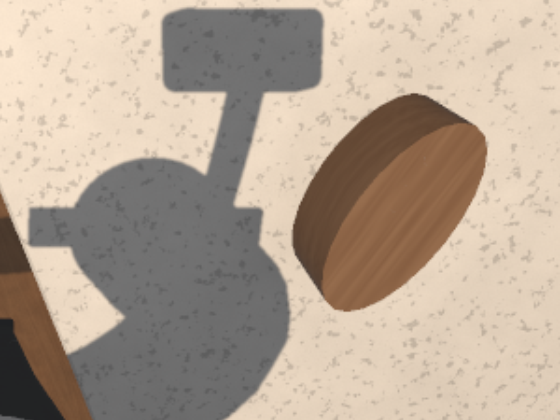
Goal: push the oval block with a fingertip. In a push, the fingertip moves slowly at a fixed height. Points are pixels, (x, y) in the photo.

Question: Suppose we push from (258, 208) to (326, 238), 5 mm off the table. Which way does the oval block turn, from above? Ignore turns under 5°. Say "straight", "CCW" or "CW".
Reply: CCW
